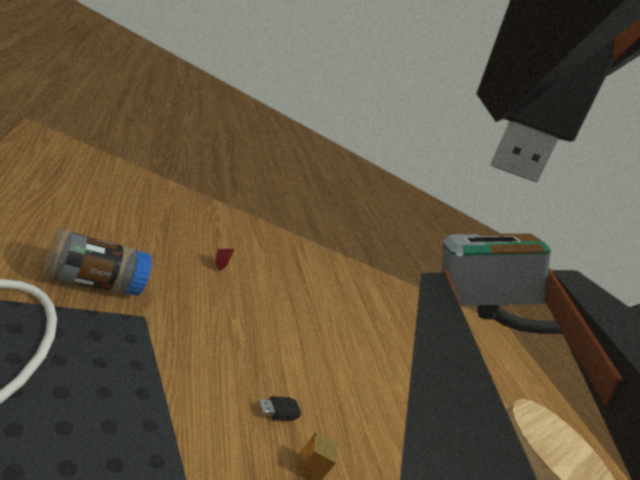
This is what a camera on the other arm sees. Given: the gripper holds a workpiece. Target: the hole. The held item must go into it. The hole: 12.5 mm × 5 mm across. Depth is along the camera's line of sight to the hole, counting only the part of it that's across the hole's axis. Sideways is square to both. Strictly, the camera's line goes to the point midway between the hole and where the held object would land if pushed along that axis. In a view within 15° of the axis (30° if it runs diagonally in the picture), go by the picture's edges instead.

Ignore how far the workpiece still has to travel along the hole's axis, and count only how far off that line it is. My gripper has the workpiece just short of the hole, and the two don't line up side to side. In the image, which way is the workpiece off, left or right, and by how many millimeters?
Right, 4.0 mm
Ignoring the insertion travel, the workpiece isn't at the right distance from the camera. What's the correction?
Bring it closer to the camera.
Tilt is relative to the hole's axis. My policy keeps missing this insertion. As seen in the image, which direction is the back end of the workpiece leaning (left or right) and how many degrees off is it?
Right, 20 degrees
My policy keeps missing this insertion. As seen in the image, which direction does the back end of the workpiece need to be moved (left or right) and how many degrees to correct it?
Left, 20 degrees
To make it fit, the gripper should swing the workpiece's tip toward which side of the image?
Right
